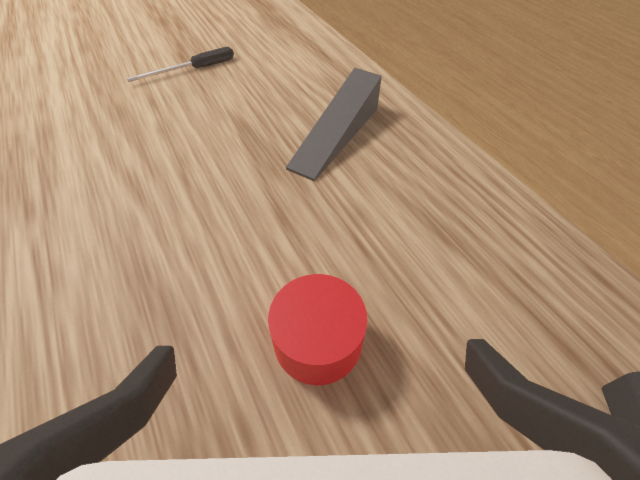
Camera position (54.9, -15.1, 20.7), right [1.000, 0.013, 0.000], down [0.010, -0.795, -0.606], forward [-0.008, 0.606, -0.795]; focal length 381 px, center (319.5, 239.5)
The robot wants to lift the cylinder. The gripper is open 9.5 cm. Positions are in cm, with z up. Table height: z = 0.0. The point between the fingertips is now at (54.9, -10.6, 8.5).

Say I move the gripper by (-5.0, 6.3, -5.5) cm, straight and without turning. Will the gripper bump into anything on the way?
Yes.

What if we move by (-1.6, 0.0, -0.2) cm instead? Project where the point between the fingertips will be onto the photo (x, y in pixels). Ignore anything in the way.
(273, 360)

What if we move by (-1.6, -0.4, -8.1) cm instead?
(288, 425)
